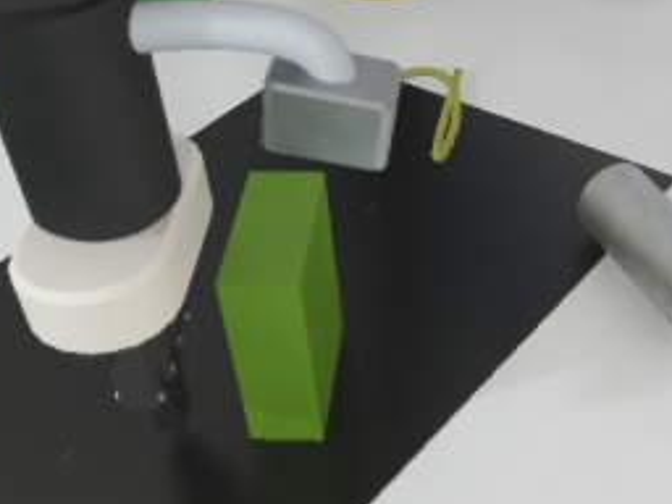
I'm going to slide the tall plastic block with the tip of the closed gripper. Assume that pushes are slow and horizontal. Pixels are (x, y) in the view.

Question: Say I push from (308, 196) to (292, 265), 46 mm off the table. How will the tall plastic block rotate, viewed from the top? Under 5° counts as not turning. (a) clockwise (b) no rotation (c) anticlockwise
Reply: b
